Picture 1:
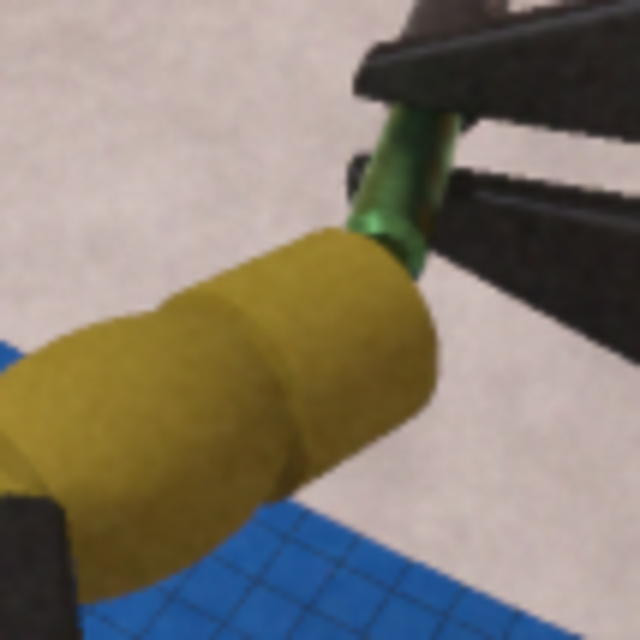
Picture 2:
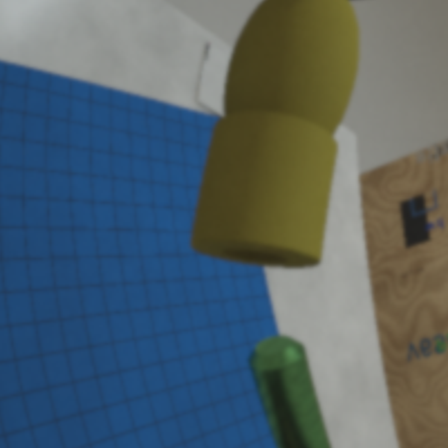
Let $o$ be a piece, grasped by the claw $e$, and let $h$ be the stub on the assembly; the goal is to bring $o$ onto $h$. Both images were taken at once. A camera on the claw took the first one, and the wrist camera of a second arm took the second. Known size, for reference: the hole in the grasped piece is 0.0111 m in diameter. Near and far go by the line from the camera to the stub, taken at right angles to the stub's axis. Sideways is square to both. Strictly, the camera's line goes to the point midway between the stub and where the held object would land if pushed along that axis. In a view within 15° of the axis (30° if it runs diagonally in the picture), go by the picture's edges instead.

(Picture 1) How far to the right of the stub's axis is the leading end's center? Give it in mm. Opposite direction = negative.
-0.1

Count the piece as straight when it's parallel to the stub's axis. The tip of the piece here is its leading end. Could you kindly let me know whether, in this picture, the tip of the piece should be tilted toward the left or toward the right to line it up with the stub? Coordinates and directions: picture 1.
The tip should be tilted toward the left.
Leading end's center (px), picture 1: [357, 328]
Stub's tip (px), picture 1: [379, 260]
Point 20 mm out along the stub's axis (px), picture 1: [351, 350]
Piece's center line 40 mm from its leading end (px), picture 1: [58, 486]
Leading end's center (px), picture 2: [255, 256]
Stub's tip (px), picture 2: [274, 344]
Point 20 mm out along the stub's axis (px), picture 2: [249, 228]
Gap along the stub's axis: 15.4 mm
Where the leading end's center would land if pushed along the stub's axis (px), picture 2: [274, 344]
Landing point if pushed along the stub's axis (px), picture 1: [379, 260]
